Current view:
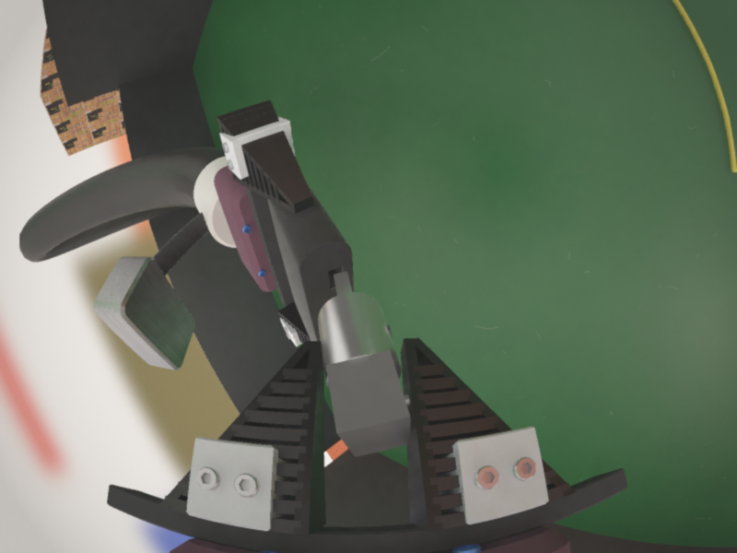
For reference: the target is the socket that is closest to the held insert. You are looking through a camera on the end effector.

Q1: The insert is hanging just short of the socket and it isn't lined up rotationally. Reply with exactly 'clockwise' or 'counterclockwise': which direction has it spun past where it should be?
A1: counterclockwise
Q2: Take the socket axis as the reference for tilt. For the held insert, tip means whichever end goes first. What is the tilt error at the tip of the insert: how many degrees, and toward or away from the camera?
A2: 10° away from the camera
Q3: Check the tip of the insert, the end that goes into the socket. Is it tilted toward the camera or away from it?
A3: Away from it
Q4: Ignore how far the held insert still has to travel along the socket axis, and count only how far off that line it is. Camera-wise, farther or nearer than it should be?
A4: Nearer
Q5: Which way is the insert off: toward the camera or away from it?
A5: Toward the camera, 5 mm.
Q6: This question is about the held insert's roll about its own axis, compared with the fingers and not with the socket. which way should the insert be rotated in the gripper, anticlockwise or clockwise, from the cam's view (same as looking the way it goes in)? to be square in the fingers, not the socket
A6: clockwise
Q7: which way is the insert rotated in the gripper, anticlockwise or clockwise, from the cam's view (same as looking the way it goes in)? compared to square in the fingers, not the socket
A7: anticlockwise
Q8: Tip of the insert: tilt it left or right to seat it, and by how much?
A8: Left by 12°
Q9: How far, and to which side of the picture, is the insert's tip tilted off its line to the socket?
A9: 12° to the right
